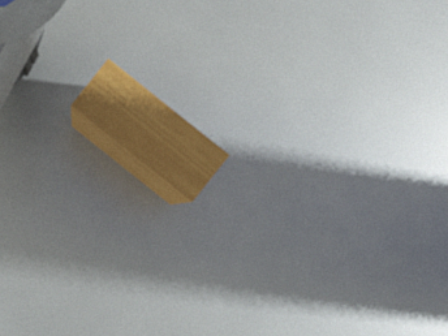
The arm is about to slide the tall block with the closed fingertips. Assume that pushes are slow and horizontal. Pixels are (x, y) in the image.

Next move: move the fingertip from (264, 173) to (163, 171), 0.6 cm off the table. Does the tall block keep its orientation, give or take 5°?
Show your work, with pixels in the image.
In the image, it goes mostly left.
The center of mass is at (142, 139). Projected to the push's height, it's at (137, 145).
The push's line passes below the center of mass.
Pushing left, below the center of mass, turns it clockwise.
Answer: No.
